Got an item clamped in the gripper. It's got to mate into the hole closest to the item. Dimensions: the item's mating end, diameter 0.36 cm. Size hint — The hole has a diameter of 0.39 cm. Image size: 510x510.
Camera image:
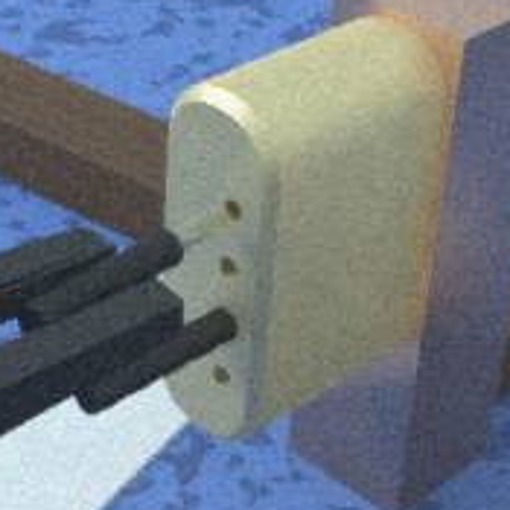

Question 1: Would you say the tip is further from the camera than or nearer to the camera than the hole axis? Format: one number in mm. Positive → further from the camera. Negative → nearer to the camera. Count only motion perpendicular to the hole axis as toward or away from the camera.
0.0
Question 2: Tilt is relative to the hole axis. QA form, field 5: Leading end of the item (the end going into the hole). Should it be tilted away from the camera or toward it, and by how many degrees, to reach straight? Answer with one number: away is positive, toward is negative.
-8.8°
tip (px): (221, 216)
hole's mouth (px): (232, 211)
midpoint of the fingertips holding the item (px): (137, 275)
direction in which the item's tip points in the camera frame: [0.56, -0.35, 0.75]
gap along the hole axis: 2.2 mm
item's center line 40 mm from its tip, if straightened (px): (11, 317)
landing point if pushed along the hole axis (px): (232, 211)
